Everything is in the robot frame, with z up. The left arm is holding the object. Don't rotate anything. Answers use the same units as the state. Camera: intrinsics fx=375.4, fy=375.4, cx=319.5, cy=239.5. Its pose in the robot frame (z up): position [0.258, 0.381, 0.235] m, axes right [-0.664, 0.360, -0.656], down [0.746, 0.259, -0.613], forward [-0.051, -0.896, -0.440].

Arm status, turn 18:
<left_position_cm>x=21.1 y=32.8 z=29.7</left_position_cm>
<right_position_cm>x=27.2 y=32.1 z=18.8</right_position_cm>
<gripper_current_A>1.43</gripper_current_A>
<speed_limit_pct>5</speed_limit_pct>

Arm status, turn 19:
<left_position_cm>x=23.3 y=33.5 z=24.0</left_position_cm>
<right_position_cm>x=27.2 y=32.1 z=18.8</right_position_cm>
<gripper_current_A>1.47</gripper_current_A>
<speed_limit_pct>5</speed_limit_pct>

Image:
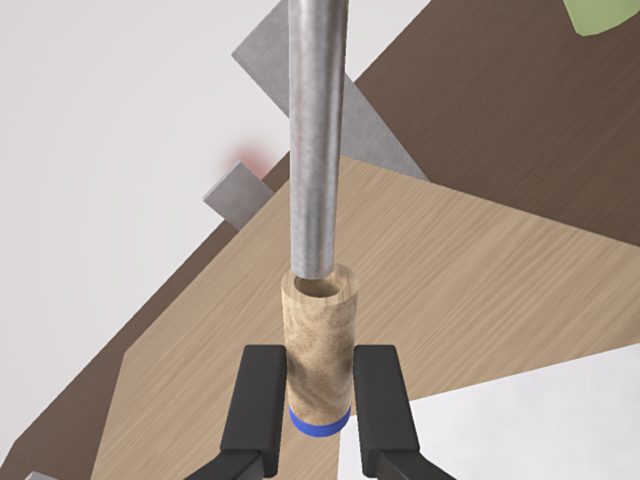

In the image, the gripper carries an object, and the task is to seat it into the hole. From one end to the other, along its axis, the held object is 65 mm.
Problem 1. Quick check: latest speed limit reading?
5%
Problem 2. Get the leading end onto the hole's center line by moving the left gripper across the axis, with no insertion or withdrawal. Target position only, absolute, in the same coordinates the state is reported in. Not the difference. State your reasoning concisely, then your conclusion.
Now at x=23.3 y=33.5 z=24.0
Move by x=-0.1 y=0.1 z=-0.1
x: 23.3 - 0.1 = 23.2
y: 33.5 + 0.1 = 33.6
z: 24.0 - 0.1 = 23.9
Answer: x=23.2 y=33.6 z=23.9
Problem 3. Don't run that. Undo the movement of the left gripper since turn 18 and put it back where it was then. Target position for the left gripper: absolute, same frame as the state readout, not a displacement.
x=21.1 y=32.8 z=29.7
